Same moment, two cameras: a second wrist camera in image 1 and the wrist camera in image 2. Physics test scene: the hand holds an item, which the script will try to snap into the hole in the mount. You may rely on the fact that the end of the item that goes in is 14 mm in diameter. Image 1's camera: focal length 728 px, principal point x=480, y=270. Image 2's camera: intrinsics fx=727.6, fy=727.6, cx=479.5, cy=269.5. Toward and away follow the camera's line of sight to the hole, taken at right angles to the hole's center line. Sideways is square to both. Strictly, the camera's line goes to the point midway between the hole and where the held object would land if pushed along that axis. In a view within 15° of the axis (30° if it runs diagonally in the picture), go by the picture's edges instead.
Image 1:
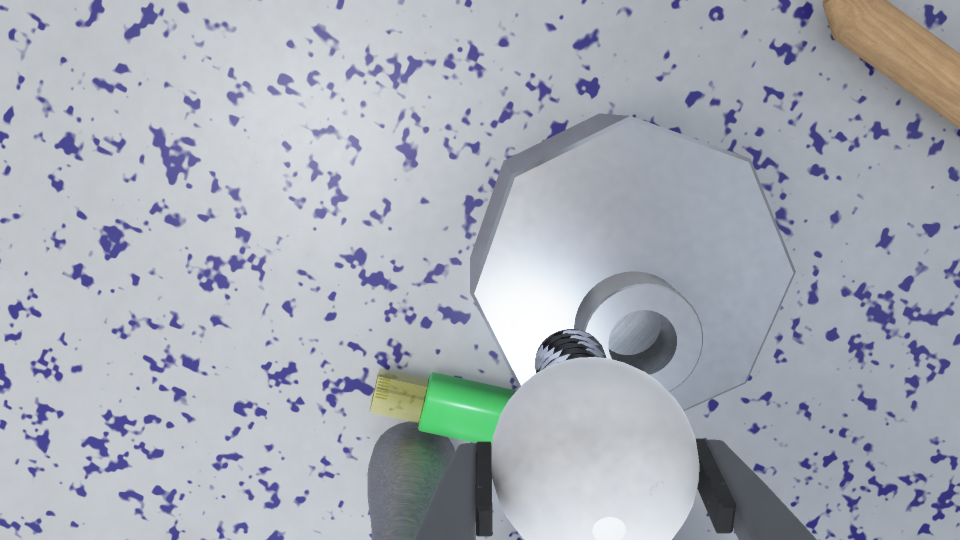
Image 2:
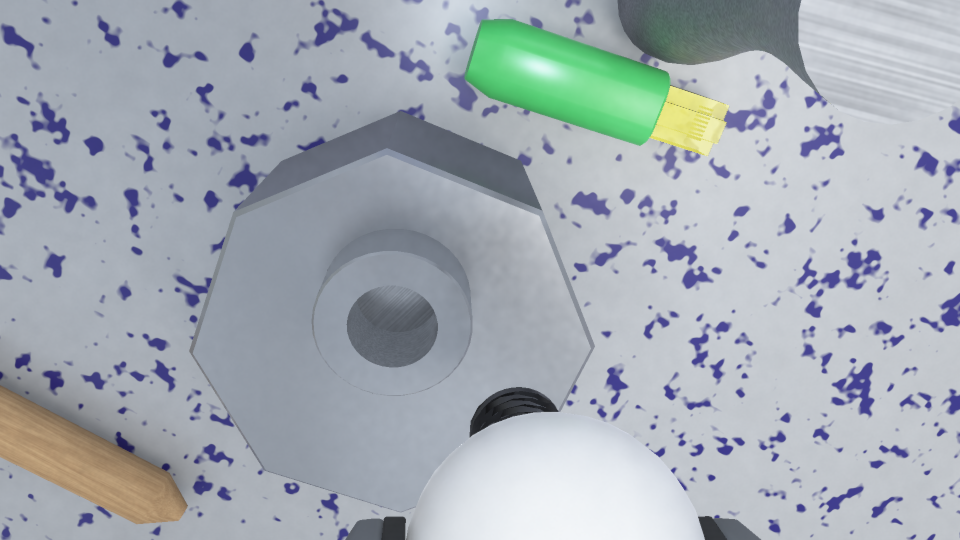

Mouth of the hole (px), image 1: x=642, y=343
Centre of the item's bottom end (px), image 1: x=569, y=359
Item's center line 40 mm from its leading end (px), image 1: x=600, y=493
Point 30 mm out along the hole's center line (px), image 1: x=680, y=395
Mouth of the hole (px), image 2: x=392, y=327
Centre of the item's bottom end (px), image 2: x=516, y=429
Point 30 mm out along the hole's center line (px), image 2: x=377, y=425
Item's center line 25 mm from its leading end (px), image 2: x=543, y=525
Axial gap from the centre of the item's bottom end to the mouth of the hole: 22.7 mm
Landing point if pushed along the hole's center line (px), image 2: x=504, y=355
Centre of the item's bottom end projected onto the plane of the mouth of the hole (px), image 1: x=555, y=324
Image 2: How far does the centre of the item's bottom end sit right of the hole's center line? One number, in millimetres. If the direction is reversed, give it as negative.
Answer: 19.4
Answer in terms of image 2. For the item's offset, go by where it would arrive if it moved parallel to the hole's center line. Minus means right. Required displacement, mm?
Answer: 19.4 mm
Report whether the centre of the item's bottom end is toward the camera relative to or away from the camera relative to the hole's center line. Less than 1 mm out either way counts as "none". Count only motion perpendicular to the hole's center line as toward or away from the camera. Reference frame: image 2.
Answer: Away
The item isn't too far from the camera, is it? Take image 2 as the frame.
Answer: Yes, it is.
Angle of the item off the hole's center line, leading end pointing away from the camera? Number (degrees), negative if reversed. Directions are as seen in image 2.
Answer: 8
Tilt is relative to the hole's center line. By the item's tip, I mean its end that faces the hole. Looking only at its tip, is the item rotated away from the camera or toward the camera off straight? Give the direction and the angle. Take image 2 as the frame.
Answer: Away from the camera, 8°
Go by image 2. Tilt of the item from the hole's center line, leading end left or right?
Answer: Left
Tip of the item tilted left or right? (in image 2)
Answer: Left
